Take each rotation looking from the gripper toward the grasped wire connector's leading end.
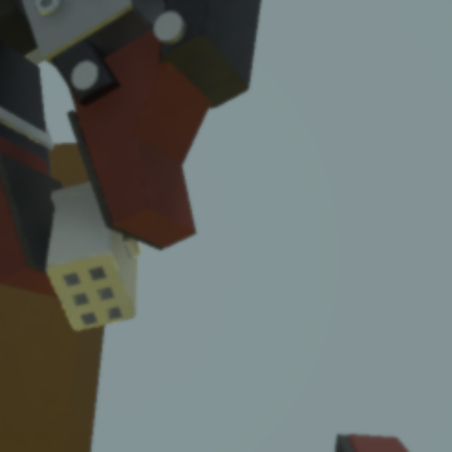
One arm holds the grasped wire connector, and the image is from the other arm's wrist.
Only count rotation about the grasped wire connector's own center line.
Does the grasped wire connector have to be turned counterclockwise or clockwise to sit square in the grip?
Clockwise
